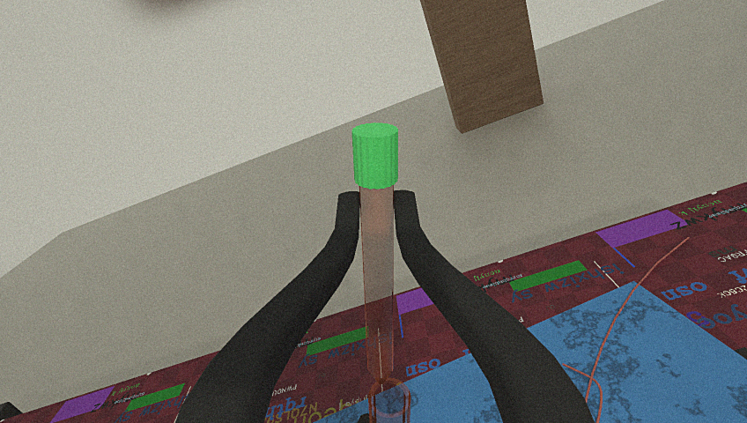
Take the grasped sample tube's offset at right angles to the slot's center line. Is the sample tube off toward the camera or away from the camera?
away from the camera

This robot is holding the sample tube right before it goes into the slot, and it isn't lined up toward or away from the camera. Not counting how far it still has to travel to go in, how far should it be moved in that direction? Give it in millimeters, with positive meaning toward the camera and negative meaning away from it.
+6 mm

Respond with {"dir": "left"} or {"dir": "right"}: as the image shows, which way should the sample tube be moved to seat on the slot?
{"dir": "right"}

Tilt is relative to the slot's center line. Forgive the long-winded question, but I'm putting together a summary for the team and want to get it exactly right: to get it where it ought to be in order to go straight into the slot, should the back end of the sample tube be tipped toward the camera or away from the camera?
Toward
